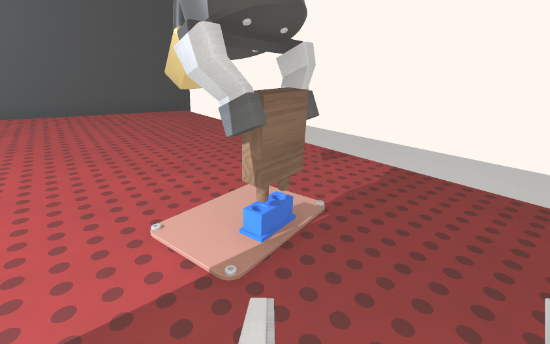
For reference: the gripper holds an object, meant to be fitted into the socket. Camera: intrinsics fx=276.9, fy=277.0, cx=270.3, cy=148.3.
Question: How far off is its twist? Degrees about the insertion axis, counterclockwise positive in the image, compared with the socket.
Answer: -4
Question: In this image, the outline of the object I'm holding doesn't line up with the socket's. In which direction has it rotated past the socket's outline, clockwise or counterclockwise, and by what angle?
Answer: Clockwise, 4°.
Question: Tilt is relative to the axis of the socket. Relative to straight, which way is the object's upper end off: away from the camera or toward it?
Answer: Its upper end is off toward the camera.
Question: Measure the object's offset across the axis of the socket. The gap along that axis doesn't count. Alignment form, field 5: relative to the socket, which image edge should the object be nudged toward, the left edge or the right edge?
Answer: Left edge
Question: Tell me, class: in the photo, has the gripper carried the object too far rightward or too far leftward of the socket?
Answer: It has carried it too far rightward.
